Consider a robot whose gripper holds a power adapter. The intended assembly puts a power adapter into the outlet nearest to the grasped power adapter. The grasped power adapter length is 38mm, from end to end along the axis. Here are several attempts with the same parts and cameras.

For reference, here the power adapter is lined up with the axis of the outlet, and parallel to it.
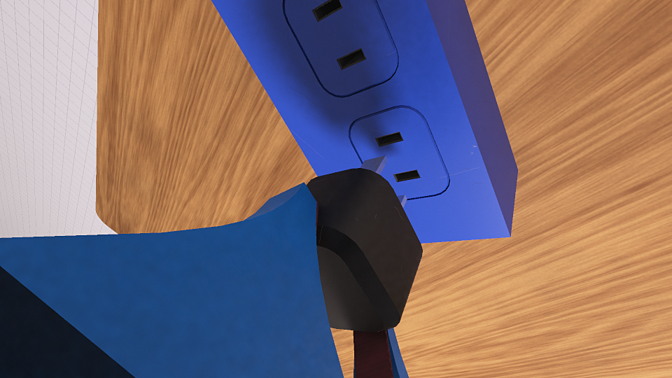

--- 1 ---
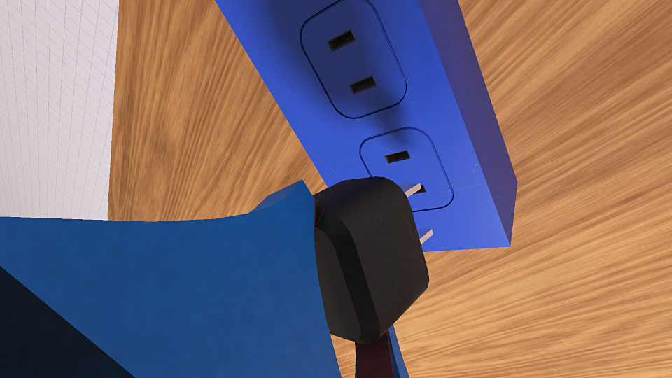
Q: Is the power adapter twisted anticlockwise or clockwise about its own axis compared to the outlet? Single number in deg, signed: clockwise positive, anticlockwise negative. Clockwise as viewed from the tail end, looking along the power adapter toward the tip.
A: 0
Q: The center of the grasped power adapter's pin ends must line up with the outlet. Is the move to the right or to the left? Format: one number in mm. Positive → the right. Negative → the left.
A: -7
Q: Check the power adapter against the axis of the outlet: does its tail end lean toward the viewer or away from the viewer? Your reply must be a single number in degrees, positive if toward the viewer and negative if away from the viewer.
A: +7
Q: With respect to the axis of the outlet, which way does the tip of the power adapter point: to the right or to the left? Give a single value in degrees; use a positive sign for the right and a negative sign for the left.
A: +20
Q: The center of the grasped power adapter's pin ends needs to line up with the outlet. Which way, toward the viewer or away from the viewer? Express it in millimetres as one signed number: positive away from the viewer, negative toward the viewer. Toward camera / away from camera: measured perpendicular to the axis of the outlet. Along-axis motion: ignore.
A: +5
